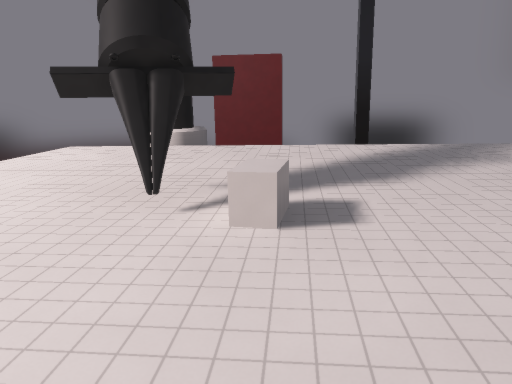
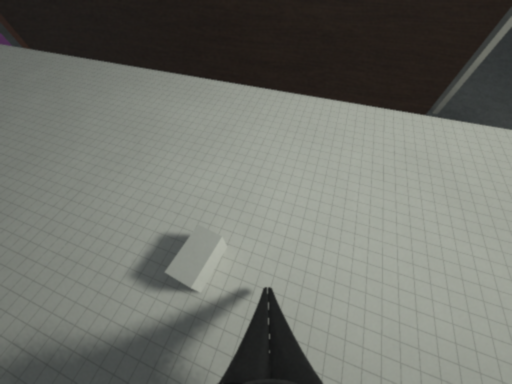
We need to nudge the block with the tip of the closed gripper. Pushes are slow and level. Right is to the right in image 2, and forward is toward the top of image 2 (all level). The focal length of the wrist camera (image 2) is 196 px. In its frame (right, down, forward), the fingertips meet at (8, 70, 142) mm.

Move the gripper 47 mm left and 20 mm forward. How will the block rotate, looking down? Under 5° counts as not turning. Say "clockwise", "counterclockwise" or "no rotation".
no rotation

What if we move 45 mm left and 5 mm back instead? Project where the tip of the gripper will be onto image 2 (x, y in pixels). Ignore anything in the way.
(204, 297)

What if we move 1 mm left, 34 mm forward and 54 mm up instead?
(266, 212)
